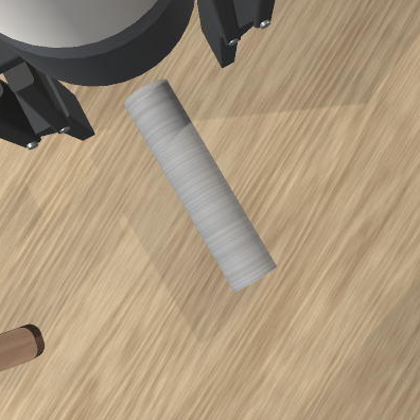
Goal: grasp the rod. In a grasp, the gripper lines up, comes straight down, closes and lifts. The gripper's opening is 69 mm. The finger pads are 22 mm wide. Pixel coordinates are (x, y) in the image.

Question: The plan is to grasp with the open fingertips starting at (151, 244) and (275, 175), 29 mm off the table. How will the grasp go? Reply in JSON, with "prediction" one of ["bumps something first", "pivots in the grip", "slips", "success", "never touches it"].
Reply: {"prediction": "never touches it"}
